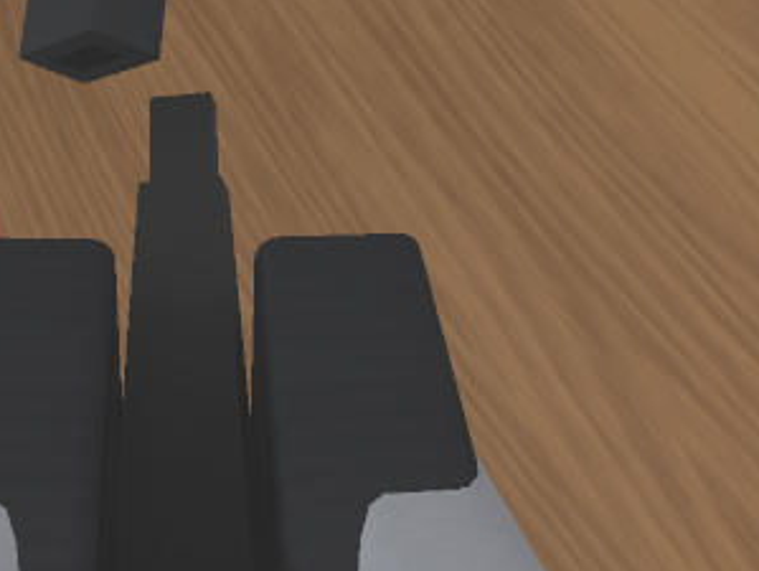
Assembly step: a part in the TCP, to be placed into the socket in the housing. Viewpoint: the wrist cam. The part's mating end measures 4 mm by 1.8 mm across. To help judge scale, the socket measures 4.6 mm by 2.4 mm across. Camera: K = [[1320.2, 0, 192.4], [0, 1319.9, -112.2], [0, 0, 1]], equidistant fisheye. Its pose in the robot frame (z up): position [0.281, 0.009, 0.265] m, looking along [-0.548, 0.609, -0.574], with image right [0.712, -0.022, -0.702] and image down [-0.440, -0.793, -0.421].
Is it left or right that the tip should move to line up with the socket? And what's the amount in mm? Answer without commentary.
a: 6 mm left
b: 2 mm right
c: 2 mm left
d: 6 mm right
a
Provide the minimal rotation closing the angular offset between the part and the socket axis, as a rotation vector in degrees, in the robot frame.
[0, 0, -7]
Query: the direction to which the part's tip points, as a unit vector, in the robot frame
[0.05, 1.00, 0.04]
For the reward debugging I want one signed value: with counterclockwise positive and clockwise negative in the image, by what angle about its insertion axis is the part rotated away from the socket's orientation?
-36°
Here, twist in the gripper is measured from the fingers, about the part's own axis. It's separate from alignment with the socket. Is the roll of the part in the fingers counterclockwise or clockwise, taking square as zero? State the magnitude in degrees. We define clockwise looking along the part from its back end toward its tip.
Counterclockwise, 12 deg
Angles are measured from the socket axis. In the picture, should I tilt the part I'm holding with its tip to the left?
No
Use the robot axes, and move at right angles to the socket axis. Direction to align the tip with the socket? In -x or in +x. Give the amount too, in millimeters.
-x, 1 mm
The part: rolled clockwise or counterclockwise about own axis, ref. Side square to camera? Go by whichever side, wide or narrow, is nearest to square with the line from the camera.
Counterclockwise
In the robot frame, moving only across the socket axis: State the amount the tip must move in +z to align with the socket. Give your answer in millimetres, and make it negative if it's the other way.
8
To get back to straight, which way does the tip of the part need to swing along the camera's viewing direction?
Toward the camera
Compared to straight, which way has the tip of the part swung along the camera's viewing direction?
Away from the camera
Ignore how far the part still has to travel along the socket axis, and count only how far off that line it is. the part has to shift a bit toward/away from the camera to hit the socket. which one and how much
toward, 5 mm
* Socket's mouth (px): (88, 58)
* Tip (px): (183, 100)
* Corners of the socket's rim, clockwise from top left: (50, 60), (96, 43), (127, 56), (80, 71)
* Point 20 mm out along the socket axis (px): (49, 384)
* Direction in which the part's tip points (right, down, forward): [-0.01, -0.83, 0.56]
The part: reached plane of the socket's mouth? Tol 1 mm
Yes
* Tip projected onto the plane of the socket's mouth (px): (183, 94)
